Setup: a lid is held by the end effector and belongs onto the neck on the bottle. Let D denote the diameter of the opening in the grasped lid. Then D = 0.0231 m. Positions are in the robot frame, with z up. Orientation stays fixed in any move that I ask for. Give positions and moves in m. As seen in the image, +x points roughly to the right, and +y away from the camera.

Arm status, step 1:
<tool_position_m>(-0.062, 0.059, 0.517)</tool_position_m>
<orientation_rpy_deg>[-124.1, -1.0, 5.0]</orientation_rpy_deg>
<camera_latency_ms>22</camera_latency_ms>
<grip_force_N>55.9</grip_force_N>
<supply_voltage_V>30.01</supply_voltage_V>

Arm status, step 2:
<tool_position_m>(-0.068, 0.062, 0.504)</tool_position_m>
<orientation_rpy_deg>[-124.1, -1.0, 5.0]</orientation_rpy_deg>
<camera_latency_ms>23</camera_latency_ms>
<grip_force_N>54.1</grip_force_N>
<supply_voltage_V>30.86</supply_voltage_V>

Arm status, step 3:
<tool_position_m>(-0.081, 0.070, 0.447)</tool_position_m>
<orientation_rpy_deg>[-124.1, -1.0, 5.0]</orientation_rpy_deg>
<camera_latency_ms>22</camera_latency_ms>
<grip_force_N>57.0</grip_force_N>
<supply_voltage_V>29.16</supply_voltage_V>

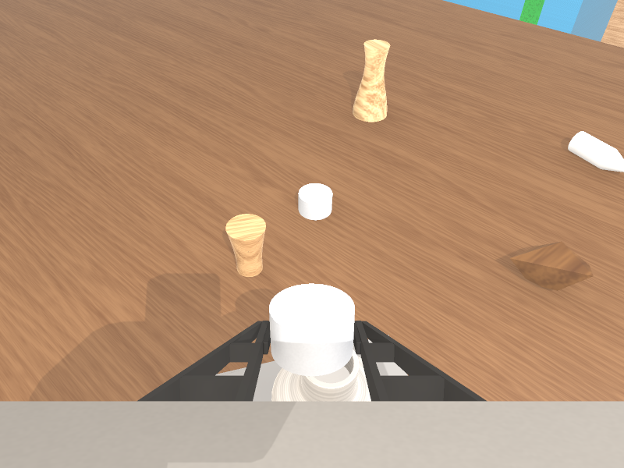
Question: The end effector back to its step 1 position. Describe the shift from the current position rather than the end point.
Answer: (0.019, -0.011, 0.070)

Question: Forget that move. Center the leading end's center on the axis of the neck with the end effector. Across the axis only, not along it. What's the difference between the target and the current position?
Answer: (0.006, 0.010, 0.000)
